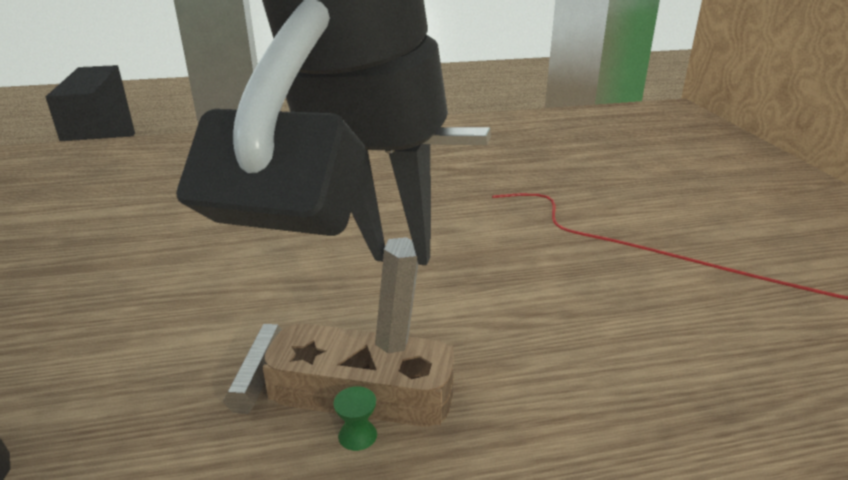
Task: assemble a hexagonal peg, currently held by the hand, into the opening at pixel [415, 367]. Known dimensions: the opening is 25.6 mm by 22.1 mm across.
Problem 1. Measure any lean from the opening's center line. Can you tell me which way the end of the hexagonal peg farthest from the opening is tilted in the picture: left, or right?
Right

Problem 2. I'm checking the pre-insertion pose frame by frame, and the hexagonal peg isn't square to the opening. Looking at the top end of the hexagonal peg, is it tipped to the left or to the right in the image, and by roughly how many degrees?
To the right, about 6.8°

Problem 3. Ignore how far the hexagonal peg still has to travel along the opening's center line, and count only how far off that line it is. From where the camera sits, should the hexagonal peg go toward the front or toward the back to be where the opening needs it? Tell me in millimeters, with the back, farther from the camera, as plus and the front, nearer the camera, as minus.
+1.9 mm

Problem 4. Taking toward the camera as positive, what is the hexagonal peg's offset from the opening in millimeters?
1.9 mm

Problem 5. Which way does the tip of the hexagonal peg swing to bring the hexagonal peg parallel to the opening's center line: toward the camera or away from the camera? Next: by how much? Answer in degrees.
toward, 2.9°

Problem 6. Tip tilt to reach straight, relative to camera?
2.9° toward the camera.

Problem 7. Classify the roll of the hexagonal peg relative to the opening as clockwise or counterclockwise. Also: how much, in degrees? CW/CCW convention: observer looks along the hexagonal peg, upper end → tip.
counterclockwise, 1.4°

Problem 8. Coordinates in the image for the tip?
(391, 341)

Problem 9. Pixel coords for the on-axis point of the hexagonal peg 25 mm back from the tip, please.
(394, 313)

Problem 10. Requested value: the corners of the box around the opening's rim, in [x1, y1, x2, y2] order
[398, 355, 431, 378]

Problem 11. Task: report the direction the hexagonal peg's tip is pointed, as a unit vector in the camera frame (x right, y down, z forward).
[-0.12, 0.84, 0.54]

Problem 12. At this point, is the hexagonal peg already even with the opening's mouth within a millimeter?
no

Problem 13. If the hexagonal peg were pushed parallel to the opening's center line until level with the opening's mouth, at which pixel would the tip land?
(392, 369)
